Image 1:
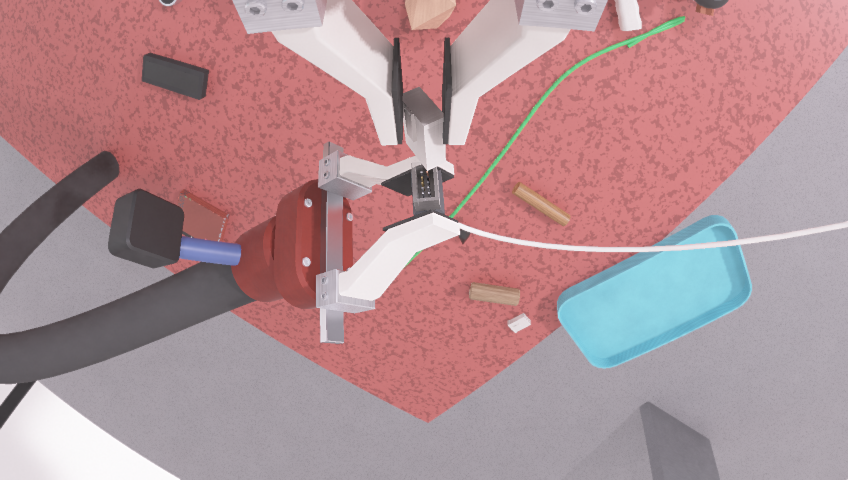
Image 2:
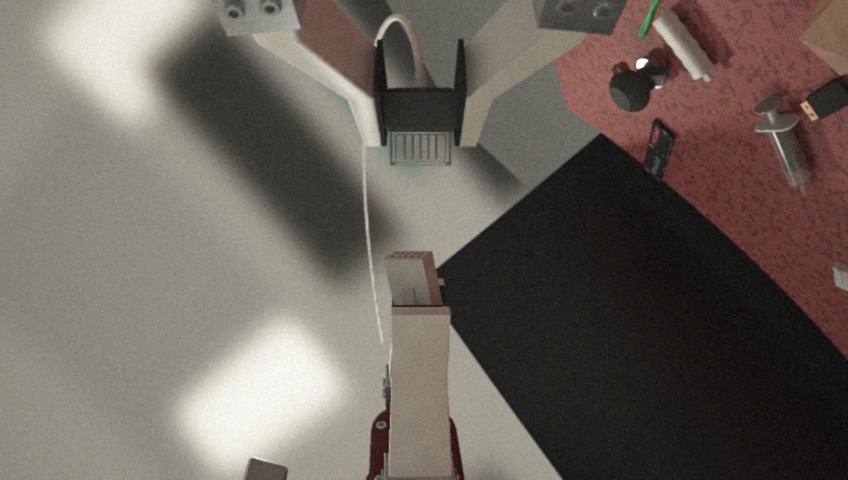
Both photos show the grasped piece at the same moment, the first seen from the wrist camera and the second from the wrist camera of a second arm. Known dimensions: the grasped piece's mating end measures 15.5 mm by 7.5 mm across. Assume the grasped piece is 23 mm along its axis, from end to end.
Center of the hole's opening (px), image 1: (424, 180)
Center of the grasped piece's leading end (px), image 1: (425, 152)
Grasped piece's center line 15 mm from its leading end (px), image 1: (423, 123)
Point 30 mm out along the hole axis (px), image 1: (416, 144)
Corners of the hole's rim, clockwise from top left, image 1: (414, 165), (432, 163), (435, 196), (416, 198)
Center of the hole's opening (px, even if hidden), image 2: (420, 163)
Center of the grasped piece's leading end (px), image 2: (407, 254)
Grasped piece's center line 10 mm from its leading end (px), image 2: (413, 281)
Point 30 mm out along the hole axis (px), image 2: (420, 253)
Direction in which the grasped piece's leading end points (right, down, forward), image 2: [-0.19, -0.93, -0.32]
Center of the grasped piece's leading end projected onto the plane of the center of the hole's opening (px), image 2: (406, 162)
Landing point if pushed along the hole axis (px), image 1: (432, 189)
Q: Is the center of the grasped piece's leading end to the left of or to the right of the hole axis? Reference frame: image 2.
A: Left
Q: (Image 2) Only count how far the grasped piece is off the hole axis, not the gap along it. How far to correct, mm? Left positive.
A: -4.5 mm
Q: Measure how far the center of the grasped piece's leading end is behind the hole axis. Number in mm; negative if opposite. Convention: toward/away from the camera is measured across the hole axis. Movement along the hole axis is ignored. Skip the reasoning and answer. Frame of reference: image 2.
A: 3.2
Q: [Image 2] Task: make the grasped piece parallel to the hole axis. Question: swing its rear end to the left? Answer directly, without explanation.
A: Yes
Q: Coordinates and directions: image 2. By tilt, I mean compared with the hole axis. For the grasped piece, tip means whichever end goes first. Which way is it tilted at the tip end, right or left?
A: left
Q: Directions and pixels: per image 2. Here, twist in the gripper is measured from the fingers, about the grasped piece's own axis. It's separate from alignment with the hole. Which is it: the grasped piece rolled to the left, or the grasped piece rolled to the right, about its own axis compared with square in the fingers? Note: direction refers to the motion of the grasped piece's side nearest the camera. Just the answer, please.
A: Left
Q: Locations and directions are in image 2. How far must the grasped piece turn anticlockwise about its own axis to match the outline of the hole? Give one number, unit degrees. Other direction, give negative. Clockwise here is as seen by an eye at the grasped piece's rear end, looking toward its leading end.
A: -27
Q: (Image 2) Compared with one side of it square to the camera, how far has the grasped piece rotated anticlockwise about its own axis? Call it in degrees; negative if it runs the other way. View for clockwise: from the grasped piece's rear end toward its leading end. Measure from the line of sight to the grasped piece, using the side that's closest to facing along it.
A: 33
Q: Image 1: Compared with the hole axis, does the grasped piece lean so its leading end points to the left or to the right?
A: Left
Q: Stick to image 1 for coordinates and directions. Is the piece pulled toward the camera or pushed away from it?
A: pulled
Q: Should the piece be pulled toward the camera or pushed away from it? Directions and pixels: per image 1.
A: pushed
